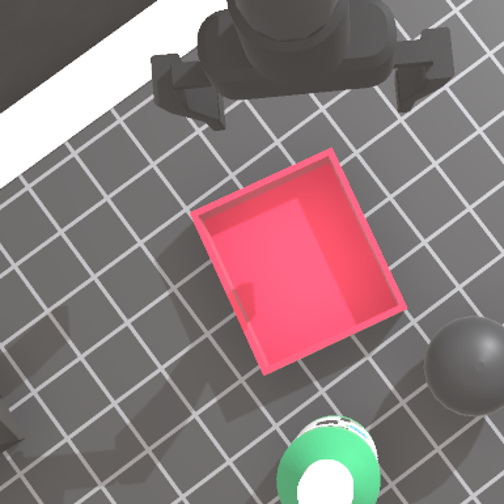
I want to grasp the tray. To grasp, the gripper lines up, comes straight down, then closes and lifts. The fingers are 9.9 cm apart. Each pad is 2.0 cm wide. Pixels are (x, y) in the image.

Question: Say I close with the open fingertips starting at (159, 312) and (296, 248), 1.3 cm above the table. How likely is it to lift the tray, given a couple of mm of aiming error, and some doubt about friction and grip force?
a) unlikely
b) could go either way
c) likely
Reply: c
